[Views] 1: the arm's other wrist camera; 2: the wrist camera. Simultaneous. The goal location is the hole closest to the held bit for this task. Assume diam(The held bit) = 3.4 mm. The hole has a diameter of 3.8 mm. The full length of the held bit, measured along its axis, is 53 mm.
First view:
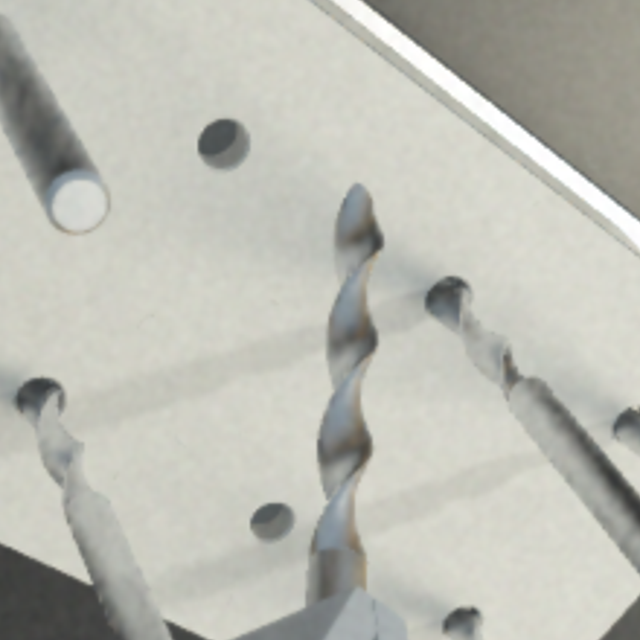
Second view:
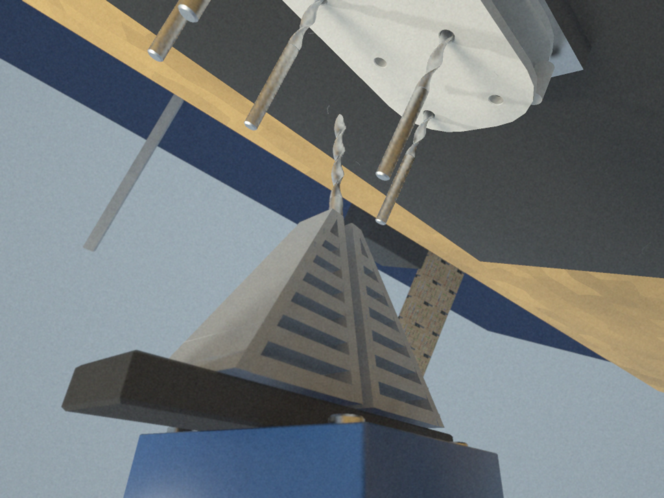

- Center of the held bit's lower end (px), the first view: [361, 202]
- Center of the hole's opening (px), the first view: [223, 145]
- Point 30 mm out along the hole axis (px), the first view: [358, 334]
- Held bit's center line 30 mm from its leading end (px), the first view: [337, 571]
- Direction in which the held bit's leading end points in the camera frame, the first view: [0.05, -0.86, 0.51]
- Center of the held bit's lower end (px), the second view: [340, 118]
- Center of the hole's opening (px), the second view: [380, 62]
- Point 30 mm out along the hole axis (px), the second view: [337, 149]
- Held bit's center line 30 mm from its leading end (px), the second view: [336, 201]
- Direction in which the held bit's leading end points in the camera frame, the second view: [0.05, -0.86, 0.51]
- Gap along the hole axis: 19.2 mm
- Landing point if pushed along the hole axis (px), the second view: [367, 65]
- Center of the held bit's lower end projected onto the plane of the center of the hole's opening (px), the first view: [273, 93]
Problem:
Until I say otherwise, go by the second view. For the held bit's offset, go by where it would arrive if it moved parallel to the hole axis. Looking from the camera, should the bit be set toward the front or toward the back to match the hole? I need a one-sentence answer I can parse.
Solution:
It should be set toward the front.
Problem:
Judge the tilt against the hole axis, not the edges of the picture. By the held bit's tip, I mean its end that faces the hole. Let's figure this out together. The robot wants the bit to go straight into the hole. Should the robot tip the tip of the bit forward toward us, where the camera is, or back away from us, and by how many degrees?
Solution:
Forward toward us, 23.5 degrees.
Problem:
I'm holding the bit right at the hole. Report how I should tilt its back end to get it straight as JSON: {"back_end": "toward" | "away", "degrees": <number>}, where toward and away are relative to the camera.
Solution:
{"back_end": "away", "degrees": 23.5}
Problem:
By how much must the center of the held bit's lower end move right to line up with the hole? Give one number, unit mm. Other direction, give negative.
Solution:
3.2
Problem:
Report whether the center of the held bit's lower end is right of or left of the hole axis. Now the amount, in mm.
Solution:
Left, 3.2 mm
